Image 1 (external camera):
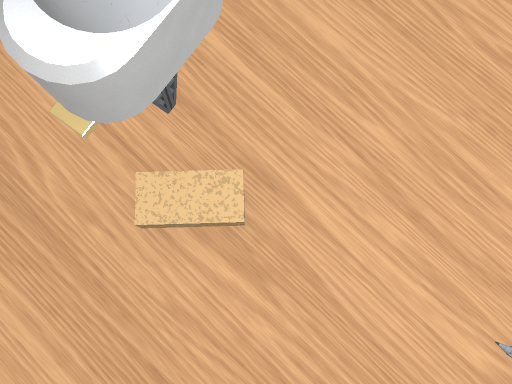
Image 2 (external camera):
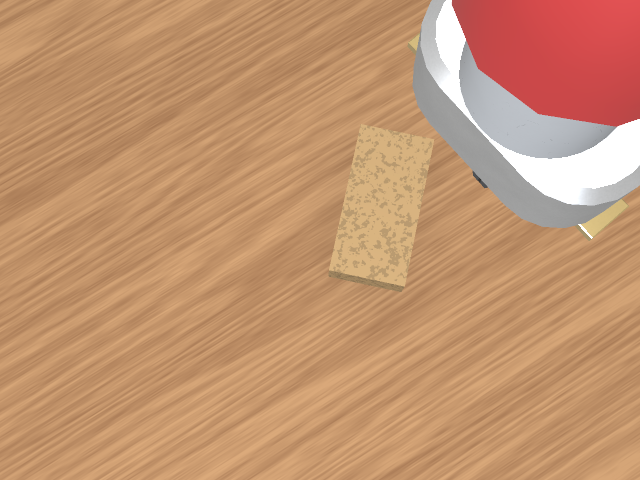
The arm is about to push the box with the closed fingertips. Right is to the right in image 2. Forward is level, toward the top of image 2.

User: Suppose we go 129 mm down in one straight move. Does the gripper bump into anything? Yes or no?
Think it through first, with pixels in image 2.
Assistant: Path of the gripper's tip: (482, 178) to (448, 229)
Height above the table: 119 mm to -10 mm
After 120 mm, a finger hits the table at (446, 229).
Answer: Yes
